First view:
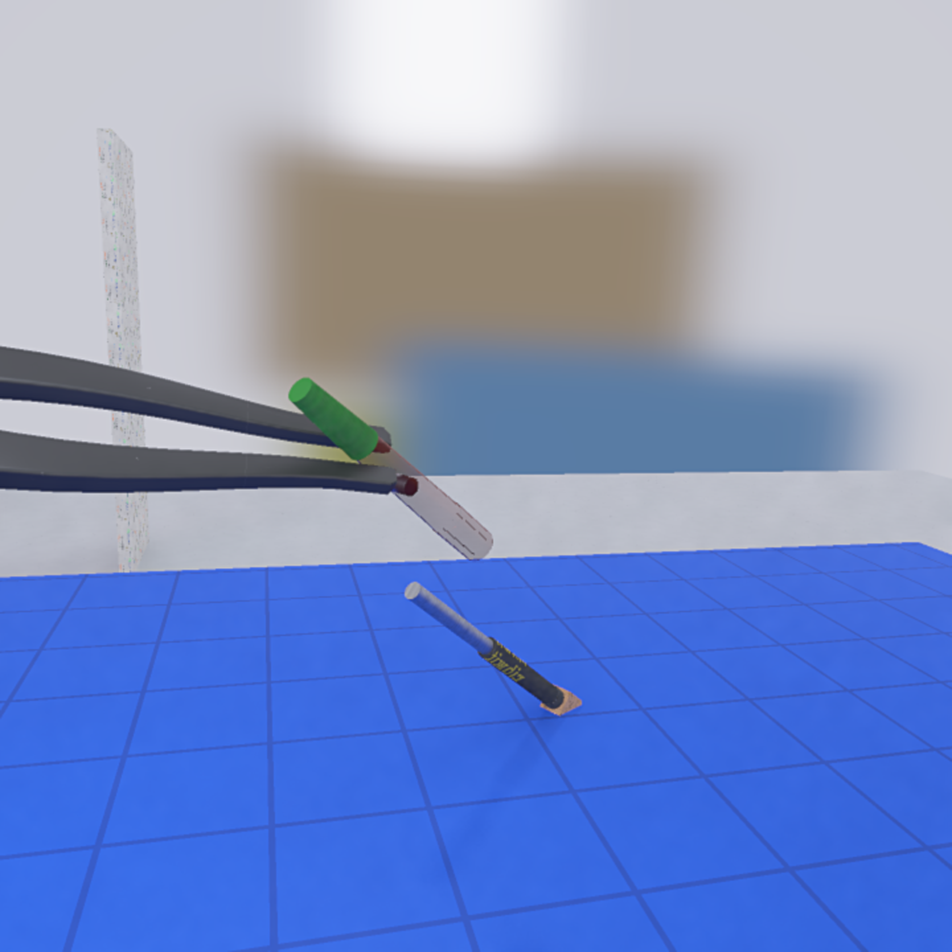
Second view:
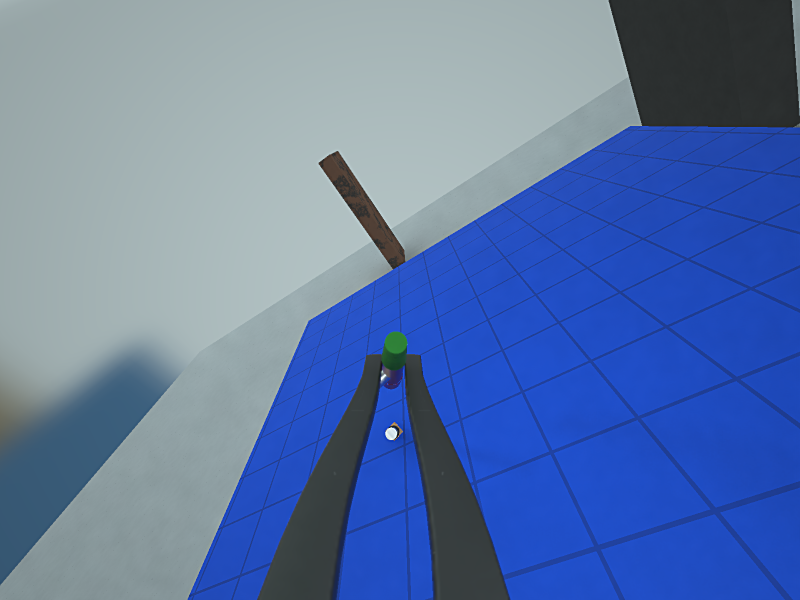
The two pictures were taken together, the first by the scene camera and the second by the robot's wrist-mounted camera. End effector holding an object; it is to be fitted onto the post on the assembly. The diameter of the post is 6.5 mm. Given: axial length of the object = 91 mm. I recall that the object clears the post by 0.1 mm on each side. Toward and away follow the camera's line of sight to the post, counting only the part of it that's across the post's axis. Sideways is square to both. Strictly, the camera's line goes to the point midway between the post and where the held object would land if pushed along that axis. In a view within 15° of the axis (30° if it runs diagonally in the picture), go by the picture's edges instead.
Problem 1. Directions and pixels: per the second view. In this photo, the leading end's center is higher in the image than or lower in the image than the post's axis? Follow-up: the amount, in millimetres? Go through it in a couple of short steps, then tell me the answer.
Leading end at [391, 379], post at [391, 433]
Gap along the axis ≈ 4.2 mm
Pushed straight on, it lands at [391, 380]
Its miss has a component of 53.6 px toward the top of the picture
Scale that way ≈ 1.79 px/mm
Offset = 53.6 / 1.79 = 29.9 mm
Answer: 29.9 mm higher
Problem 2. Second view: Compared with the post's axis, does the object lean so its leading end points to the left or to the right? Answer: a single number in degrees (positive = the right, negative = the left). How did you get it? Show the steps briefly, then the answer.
Leading end at [391, 379]
50 mm back along its center line: [393, 363]
If it were straight, that would be at [388, 364]
The difference has a component of 4.7 px to the right
At about 2.22 px/mm, that's 4.7 / 2.22 = 2.1 mm
Its back end leans asin(2.1 / 50) = 2° that way, so its leading end points to the left
Answer: -2
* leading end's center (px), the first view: [478, 545]
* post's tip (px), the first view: [412, 590]
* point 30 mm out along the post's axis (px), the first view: [359, 550]
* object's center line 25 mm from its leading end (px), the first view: [437, 510]
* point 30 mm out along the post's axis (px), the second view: [389, 434]
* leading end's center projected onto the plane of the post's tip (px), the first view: [484, 551]
